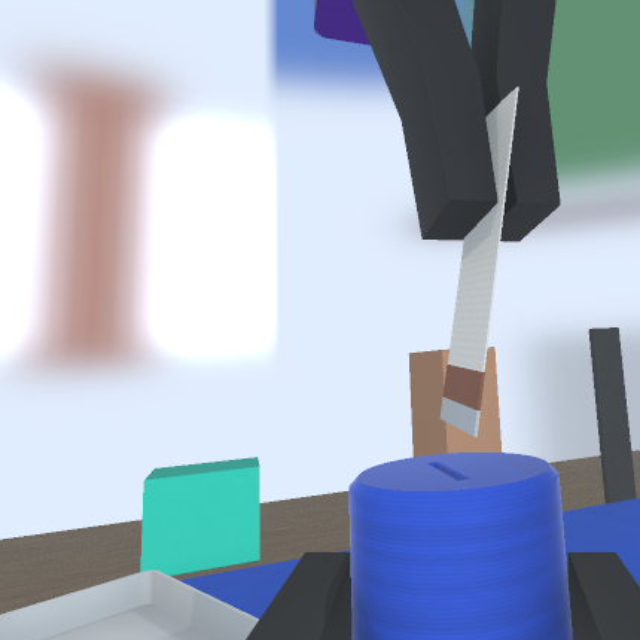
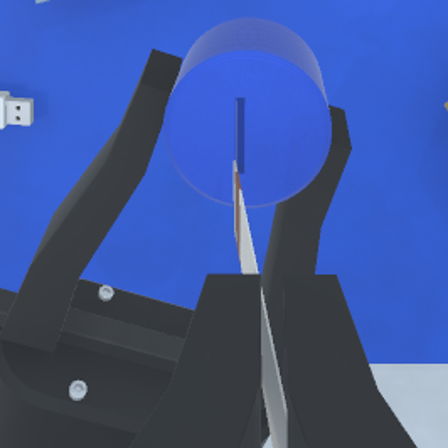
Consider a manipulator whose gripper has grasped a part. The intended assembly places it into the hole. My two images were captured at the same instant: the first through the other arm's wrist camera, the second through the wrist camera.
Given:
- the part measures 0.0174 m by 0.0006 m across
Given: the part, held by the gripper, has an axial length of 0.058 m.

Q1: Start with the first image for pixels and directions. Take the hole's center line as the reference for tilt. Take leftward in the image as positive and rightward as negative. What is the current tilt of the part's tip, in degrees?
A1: 10.7°
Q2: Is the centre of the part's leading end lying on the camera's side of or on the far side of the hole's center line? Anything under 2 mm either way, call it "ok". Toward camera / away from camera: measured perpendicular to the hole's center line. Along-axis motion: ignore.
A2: camera's side
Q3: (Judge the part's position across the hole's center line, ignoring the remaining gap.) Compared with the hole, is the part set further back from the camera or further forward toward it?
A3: Further forward
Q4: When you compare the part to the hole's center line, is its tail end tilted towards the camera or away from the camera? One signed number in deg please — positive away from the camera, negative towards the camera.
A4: -1.4
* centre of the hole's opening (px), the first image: (446, 470)
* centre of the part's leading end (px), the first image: (457, 427)
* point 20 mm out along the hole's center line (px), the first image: (441, 360)
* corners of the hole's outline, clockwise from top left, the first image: (428, 463), (437, 462), (468, 478), (458, 480)
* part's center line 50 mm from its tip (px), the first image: (492, 148)
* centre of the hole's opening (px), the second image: (240, 136)
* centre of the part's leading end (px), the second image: (234, 196)
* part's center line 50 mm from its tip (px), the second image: (276, 417)
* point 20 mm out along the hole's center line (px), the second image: (235, 183)
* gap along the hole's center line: 8.6 mm
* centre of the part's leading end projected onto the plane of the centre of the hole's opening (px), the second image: (236, 175)
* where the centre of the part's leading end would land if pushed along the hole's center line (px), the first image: (460, 480)
